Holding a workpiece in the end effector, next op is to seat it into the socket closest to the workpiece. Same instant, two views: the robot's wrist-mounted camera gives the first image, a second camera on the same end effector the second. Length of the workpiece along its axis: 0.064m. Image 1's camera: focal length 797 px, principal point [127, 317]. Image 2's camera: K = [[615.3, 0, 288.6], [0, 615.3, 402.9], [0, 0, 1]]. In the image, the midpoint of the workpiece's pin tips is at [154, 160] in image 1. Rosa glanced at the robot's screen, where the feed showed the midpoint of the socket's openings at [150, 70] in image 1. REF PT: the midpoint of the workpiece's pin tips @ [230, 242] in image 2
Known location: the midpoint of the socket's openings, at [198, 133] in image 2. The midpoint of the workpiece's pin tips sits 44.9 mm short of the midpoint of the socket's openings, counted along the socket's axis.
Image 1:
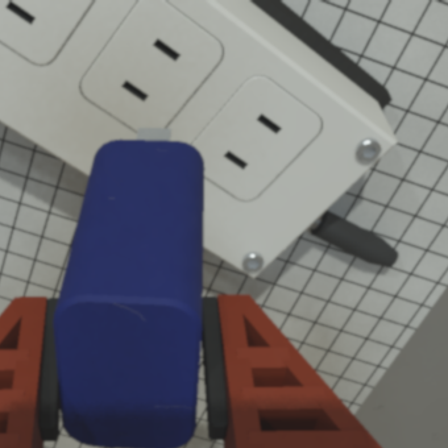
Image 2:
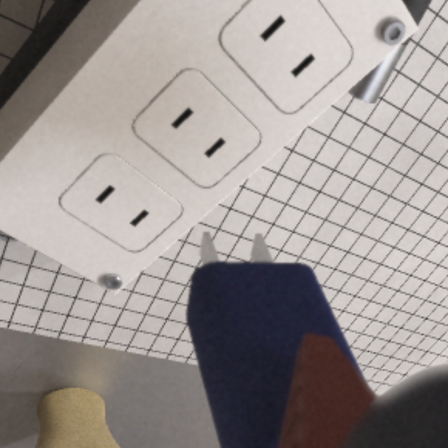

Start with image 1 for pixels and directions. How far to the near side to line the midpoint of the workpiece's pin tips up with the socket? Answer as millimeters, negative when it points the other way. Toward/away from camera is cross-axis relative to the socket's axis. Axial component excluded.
-1.2
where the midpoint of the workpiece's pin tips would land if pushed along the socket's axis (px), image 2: [203, 134]
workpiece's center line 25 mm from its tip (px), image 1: [146, 227]
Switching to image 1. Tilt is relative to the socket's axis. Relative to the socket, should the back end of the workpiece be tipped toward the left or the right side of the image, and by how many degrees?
Toward the right side, 4 degrees
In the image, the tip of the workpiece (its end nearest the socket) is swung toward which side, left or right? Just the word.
right
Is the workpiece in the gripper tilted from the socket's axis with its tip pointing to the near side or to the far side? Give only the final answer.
far side
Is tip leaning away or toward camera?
away
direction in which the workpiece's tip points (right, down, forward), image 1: [0.08, -0.62, 0.78]
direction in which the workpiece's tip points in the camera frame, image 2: [-0.28, -0.76, 0.58]
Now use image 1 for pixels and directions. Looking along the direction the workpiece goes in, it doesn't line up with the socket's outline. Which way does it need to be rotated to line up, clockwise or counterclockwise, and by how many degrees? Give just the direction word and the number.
clockwise 36
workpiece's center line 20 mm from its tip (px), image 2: [250, 298]
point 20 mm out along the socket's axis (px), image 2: [209, 177]
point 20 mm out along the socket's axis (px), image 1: [151, 108]
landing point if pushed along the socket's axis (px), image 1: [151, 66]
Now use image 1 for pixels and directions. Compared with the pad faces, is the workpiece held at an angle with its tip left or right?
right
